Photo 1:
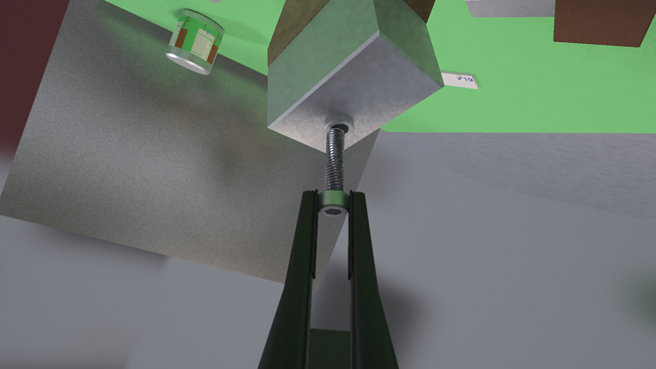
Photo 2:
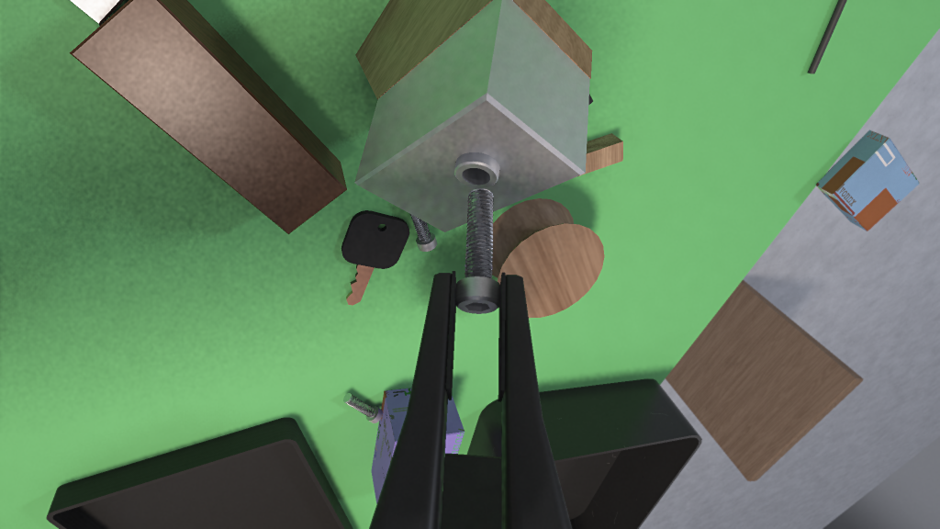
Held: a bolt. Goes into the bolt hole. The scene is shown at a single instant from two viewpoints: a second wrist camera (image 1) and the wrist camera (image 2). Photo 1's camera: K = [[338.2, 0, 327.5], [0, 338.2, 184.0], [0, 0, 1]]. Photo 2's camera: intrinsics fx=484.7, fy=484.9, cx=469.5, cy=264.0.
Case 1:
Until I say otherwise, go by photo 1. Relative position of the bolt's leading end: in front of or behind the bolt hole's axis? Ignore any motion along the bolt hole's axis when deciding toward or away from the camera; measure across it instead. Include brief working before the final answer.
Photo 1: tip at (335, 132), bolt hole at (339, 129)
Photo 2: tip at (480, 195), bolt hole at (476, 176)
Let g be the gap along the axis, d the offset away from photo 1's camera, and s the offset to the right in photo 1
s ≈ -1.3 mm
In photo 1 it looks 0.8 mm out along the axis: 0.81 g + 0.59 d = 0.8
In photo 2 it looks 4.0 mm out along the axis: 0.82 g - 0.56 d + 0.09 s = 4.0
Solving: g = 3.1 mm, d = -2.9 mm
Final answer: In front
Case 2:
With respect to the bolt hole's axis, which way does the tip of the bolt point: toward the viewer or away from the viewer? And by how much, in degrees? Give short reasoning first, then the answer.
Tip at (335, 132)
20 mm back along its center line: (334, 188)
If it were straight, that would be at (341, 187)
The difference has a component of 0.5 px away from the viewer
At about 1.5 px/mm, that's 0.5 / 1.5 = 0.3 mm
Its rear end leans asin(0.3 / 20) = 1° that way, so its tip points toward the viewer
Final answer: 1 degree toward
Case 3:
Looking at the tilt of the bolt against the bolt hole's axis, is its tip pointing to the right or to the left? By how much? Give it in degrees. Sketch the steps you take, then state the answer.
Tip at (335, 132)
20 mm back along its center line: (334, 188)
If it were straight, that would be at (341, 187)
The difference has a component of 7.1 px to the left
At about 3.35 px/mm, that's 7.1 / 3.35 = 2.1 mm
Its rear end leans asin(2.1 / 20) = 6° that way, so its tip points to the right
Final answer: 6 degrees right
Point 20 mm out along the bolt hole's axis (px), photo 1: (344, 182)
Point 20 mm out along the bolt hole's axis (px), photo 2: (463, 254)
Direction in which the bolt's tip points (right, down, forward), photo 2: [0.03, -0.90, 0.44]
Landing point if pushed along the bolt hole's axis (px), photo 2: (482, 184)
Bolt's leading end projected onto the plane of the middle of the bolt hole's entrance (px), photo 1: (334, 125)
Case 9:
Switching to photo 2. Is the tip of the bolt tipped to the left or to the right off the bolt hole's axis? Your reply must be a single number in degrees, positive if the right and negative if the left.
-6
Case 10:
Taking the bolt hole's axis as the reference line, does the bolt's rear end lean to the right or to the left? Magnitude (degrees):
6 degrees right
